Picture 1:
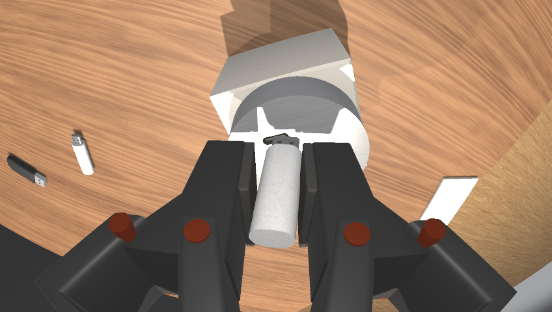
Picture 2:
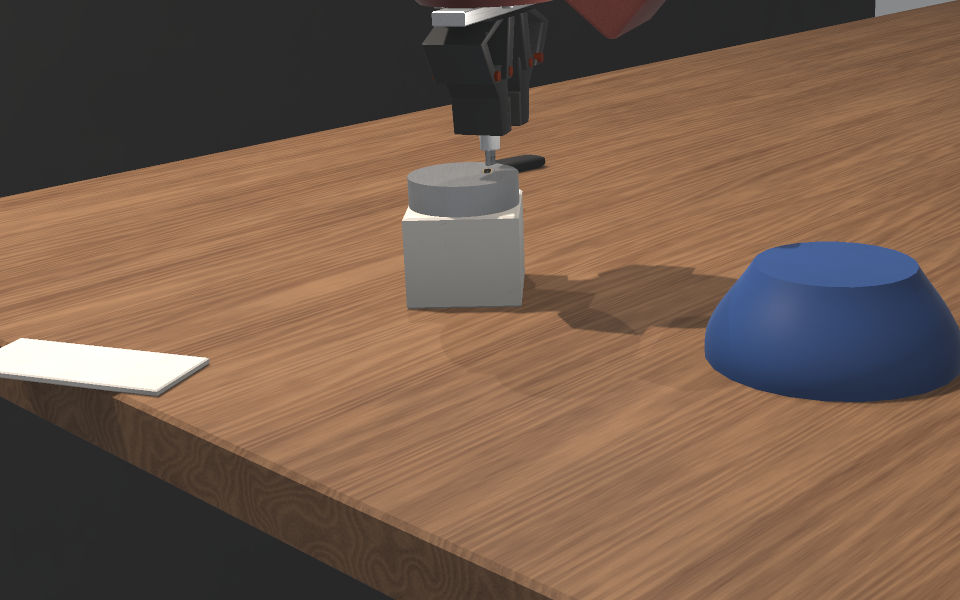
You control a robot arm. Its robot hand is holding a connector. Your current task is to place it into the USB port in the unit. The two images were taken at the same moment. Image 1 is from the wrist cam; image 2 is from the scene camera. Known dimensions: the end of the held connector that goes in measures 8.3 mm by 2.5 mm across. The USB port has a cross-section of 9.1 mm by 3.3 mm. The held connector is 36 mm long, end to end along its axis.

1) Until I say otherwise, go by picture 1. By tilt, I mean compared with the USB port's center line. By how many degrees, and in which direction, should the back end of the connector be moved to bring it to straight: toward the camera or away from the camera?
2°, toward the camera

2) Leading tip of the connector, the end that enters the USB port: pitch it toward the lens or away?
Away

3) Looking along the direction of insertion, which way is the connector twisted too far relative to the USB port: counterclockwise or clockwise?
clockwise

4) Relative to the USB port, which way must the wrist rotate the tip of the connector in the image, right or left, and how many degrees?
Left, 6 degrees

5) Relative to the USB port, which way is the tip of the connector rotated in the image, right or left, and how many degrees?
Right, 6 degrees

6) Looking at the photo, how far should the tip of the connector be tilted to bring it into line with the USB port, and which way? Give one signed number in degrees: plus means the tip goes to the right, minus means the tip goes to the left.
-6°

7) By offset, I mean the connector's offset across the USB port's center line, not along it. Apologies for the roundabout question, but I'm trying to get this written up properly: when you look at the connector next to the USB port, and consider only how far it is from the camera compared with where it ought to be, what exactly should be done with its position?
Move it farther from the camera

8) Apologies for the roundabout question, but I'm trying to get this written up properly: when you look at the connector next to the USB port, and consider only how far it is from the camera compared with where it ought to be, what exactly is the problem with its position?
It's too close to the camera

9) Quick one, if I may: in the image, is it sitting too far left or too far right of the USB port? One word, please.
right

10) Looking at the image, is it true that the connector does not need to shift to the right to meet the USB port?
Yes

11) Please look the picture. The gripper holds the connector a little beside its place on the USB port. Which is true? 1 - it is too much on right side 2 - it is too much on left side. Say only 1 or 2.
1
